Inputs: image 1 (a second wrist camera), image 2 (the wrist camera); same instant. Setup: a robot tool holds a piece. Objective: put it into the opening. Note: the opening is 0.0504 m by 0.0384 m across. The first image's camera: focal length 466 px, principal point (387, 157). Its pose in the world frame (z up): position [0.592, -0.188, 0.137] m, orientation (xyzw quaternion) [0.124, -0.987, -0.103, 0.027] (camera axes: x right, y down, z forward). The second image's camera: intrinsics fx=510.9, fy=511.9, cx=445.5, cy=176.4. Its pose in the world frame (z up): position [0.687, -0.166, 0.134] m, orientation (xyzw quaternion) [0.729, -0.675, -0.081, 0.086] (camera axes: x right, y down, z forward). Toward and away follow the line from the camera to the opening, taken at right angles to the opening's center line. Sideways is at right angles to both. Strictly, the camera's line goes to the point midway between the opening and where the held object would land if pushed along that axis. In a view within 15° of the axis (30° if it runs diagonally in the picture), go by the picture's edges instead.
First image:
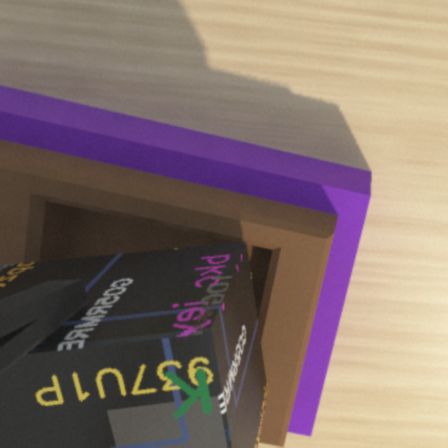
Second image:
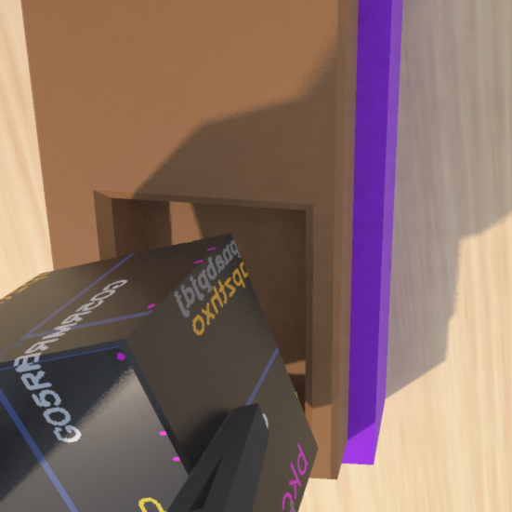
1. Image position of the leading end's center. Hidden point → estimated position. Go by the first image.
(139, 332)
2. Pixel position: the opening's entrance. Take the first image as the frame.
(145, 306)
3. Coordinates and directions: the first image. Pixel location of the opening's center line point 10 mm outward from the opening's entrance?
(121, 331)
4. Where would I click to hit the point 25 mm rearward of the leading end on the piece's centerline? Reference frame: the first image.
(77, 429)
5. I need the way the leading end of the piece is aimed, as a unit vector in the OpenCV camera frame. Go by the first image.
[-0.12, -0.25, 0.96]
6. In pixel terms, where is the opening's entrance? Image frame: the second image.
(209, 324)
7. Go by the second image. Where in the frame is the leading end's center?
(188, 364)
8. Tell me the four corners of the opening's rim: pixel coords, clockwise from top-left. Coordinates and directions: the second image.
(104, 200), (303, 213), (302, 434), (125, 423)
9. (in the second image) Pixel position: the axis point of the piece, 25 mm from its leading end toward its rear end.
(100, 481)
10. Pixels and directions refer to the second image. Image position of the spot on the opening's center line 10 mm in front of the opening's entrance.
(185, 351)
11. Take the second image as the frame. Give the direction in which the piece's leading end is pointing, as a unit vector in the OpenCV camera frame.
[0.03, -0.33, 0.94]
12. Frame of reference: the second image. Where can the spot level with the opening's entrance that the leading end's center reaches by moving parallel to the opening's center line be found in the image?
(210, 338)
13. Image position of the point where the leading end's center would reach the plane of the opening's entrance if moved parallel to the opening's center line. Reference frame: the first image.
(159, 309)
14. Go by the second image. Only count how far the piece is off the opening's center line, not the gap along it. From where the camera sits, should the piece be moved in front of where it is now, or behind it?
in front
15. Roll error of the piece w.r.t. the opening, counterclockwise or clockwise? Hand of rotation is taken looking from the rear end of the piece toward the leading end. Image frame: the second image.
counterclockwise
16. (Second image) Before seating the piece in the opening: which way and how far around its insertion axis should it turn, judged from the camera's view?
clockwise 17°
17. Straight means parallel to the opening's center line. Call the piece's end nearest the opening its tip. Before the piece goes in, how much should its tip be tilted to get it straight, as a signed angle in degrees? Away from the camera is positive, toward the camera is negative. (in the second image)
+5°
